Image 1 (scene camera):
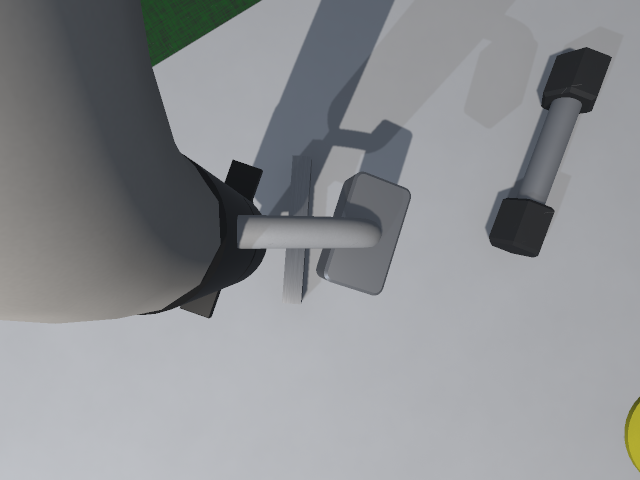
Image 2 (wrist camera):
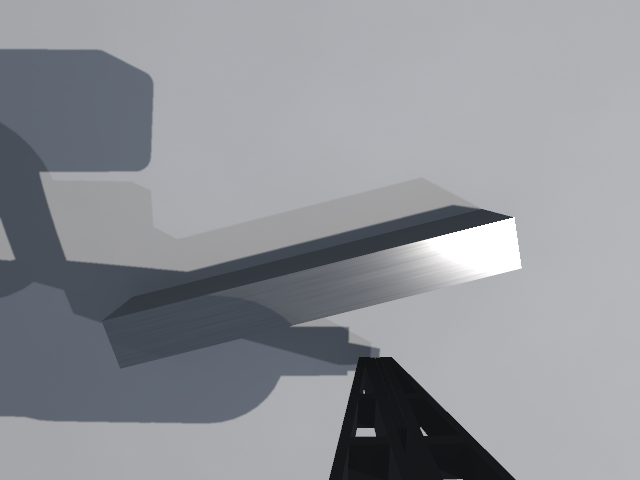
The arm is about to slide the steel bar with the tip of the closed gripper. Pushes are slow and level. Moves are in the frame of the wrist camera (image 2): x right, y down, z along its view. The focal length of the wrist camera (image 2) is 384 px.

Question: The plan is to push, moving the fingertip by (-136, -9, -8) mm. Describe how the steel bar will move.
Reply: It slides along with almost no turn.

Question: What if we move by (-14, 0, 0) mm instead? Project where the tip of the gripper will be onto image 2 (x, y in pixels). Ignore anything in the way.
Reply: (337, 368)

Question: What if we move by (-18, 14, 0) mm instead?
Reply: (328, 405)
